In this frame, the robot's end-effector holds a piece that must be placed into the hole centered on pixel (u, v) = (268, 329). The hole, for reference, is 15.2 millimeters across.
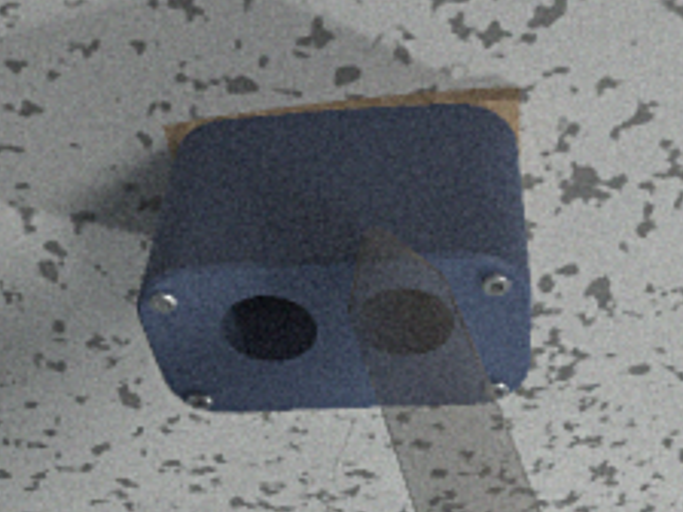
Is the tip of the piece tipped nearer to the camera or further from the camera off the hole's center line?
Nearer
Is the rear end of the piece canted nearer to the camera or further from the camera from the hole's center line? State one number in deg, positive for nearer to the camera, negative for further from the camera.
-2
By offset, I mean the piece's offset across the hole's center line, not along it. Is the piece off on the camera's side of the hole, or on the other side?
the camera's side
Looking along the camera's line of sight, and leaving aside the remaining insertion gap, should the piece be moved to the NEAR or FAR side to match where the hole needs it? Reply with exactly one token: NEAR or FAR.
FAR
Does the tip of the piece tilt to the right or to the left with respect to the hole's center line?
Left
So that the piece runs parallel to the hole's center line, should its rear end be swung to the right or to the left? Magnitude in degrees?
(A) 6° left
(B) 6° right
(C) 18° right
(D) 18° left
D
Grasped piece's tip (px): (373, 235)
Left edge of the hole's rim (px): (220, 325)
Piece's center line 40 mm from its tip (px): (464, 474)
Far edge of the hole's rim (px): (267, 361)
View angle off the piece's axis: 47°
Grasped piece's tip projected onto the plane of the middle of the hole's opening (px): (374, 224)
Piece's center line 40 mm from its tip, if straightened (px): (360, 472)
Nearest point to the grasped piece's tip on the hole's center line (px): (267, 340)
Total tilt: 18°
